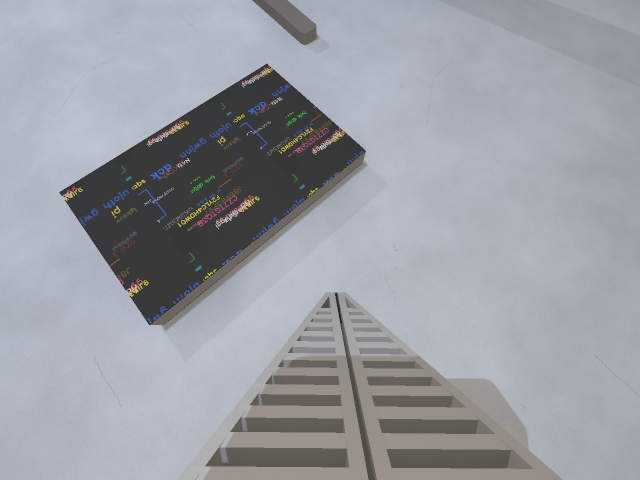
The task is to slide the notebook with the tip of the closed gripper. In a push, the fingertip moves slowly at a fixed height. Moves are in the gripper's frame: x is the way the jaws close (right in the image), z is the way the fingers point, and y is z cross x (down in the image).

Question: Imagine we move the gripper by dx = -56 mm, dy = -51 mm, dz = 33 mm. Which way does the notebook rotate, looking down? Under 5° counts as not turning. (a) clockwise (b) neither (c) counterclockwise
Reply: b

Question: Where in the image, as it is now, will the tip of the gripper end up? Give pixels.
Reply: [240, 196]
